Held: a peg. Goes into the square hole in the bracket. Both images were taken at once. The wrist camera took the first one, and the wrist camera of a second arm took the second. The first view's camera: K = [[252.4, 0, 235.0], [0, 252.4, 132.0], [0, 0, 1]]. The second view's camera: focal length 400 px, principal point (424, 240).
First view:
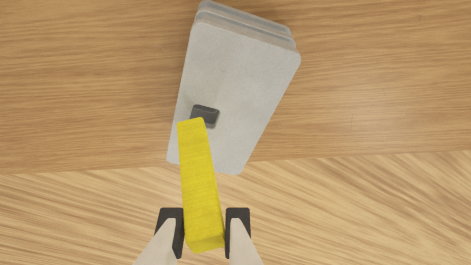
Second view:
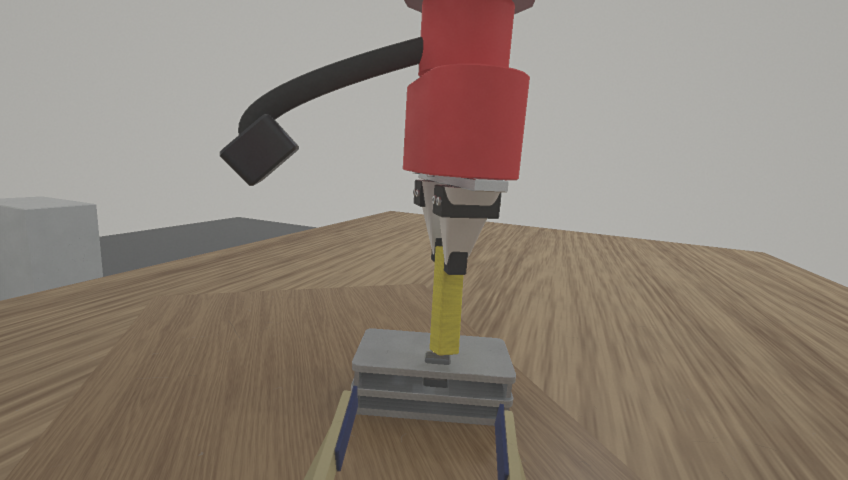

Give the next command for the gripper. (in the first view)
Swing the peg's back end 12° to the left, pivoting on its tip. Roll it 25° clockwise, as seen from its back end. Shift the peg 6 mm to the right and 3 mm nearer to the camera. Then slide it straight in.
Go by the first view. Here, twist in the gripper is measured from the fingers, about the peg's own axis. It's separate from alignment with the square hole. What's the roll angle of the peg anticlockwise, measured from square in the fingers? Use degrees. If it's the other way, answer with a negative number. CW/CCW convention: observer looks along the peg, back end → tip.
7
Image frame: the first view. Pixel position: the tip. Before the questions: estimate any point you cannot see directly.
(192, 127)
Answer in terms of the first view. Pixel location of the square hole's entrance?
(204, 117)
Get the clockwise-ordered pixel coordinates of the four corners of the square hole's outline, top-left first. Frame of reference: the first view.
(193, 103), (220, 110), (213, 129), (188, 124)
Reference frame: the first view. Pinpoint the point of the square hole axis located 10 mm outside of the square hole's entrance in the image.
(202, 128)
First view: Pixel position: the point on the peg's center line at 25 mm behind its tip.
(196, 160)
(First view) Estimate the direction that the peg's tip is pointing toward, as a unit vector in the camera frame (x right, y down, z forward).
[-0.21, -0.71, 0.67]
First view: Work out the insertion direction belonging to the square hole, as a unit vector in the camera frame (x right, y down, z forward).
[0.00, -0.69, 0.72]
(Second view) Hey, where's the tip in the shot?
(443, 352)
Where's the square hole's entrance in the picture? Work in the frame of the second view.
(437, 357)
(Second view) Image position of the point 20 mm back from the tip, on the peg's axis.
(445, 321)
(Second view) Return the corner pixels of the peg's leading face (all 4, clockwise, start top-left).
(429, 349), (448, 348), (458, 354), (438, 355)
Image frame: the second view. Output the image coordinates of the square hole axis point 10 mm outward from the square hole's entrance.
(438, 343)
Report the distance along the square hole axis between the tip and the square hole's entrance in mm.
7 mm
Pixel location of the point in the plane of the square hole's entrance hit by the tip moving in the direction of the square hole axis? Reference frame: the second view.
(443, 362)
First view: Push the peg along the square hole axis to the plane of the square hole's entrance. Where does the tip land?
(193, 119)
